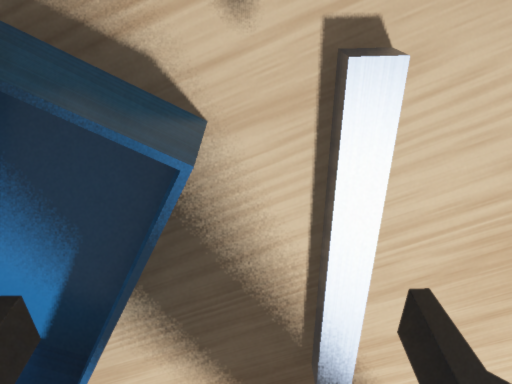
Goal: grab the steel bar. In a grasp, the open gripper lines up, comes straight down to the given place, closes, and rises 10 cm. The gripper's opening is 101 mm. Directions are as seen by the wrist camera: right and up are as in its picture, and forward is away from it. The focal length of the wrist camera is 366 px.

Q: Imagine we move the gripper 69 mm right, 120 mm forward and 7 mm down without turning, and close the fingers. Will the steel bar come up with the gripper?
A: Yes.
